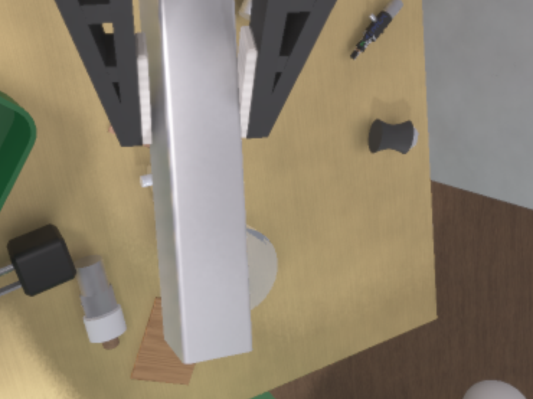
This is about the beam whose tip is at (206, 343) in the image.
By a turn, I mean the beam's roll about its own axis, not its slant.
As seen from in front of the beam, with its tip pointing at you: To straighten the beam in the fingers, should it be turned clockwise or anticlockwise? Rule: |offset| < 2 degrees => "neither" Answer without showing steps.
anticlockwise

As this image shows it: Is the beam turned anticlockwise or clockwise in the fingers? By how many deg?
anticlockwise, 14 degrees
